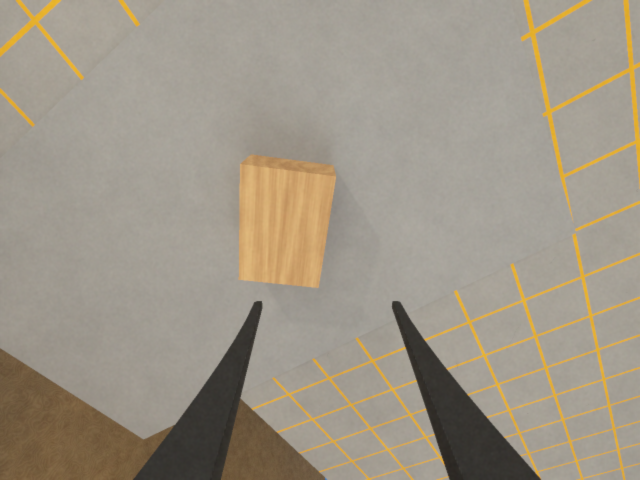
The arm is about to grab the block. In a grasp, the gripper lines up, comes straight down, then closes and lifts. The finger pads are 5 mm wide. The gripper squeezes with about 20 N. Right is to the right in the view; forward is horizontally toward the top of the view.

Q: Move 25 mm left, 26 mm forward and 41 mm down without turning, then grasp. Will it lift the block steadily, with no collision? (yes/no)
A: yes

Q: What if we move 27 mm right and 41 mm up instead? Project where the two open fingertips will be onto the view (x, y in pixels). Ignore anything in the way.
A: (306, 361) and (471, 360)

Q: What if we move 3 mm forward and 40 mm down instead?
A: (271, 263) and (379, 263)
